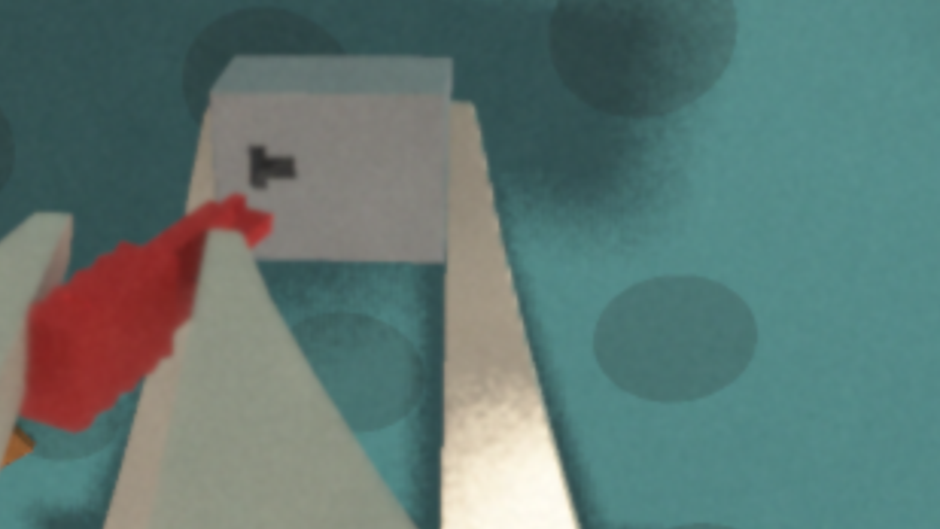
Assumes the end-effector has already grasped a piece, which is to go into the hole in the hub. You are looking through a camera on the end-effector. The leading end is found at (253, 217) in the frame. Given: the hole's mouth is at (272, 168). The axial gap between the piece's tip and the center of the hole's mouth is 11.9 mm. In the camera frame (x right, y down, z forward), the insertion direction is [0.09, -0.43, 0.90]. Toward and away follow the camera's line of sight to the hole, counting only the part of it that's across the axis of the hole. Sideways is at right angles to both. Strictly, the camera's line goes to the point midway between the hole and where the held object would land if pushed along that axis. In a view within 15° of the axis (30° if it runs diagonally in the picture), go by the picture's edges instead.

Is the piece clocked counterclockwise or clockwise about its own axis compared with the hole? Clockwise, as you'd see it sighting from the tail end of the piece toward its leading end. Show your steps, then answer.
Across its leading end, its midline runs from (233, 212) to (273, 222)
Matched to the hole, that would run from (233, 215) to (273, 219)
So it's rolled about 8° clockwise
Answer: Clockwise

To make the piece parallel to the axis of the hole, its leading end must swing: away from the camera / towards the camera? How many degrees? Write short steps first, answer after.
Leading end at (253, 217)
30 mm back along its center line: (89, 344)
If it were straight, that would be at (192, 345)
The difference has a component of 50.1 px away from the camera
At about 11.55 px/mm, that's 50.1 / 11.55 = 4.3 mm
Its tail end leans asin(4.3 / 30) = 8° that way, so its leading end points towards the camera
Answer: 8° away
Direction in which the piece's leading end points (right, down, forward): [0.37, -0.42, 0.83]
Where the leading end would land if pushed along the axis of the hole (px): (271, 178)
